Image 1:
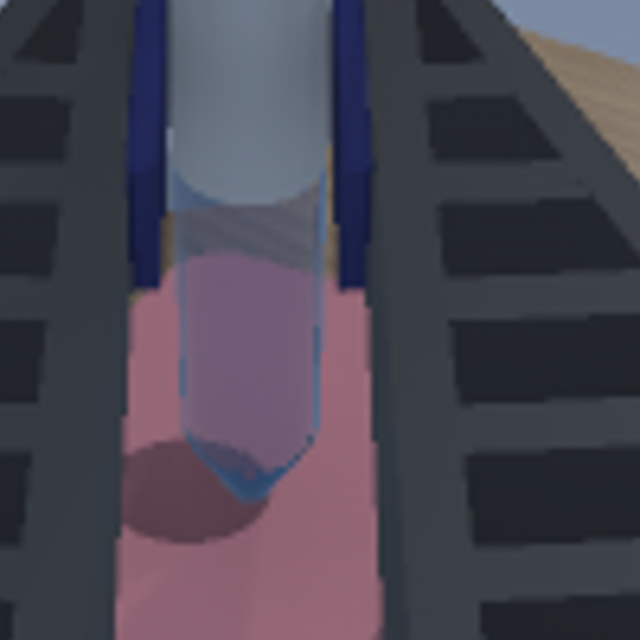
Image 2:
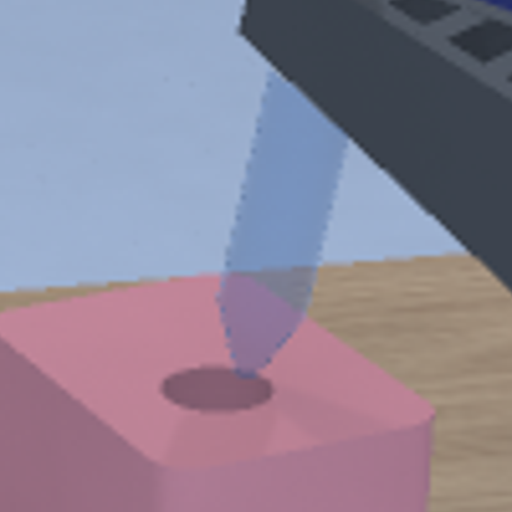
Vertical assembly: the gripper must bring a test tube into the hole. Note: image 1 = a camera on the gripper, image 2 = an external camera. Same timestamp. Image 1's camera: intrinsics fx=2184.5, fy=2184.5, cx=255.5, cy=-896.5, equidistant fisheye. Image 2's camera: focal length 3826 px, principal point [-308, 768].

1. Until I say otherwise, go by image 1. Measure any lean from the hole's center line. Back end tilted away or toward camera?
toward
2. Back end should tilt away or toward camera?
away
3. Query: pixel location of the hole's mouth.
[186, 489]
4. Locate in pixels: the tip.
[250, 490]
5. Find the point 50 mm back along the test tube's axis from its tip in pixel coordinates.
[249, 102]
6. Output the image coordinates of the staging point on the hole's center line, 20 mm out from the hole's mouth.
[183, 321]
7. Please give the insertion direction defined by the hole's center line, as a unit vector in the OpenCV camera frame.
[0.00, 1.00, 0.09]
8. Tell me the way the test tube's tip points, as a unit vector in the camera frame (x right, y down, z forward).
[0.00, 0.96, 0.29]
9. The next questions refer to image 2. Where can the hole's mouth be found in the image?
[216, 389]
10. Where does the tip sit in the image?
[245, 373]
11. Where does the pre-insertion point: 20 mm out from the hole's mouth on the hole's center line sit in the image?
[222, 247]
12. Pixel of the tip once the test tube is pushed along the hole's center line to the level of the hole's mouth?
[245, 376]
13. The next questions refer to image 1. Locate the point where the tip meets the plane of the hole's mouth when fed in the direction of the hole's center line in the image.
[250, 494]
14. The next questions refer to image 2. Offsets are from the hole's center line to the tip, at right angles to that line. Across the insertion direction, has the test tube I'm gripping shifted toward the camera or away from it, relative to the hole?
It has shifted away from the camera.
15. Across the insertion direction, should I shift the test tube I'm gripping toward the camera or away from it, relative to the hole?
I should shift it toward the camera.
